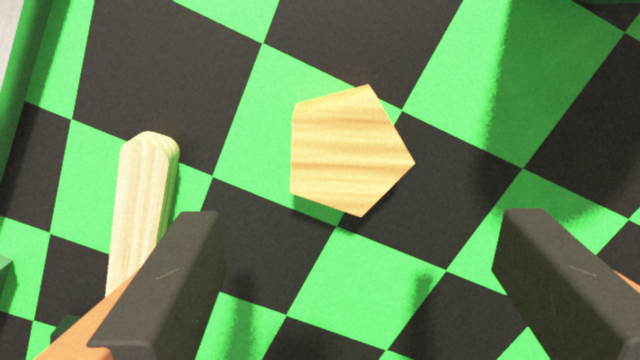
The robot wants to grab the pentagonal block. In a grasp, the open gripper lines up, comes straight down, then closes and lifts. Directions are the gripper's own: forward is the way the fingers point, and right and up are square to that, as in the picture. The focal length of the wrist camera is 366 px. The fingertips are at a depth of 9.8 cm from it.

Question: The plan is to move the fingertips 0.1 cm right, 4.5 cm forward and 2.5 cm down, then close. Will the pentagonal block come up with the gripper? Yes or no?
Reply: No

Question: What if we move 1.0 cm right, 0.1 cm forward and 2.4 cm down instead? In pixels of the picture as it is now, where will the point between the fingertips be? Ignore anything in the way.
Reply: (390, 309)

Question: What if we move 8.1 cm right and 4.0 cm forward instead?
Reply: (568, 178)
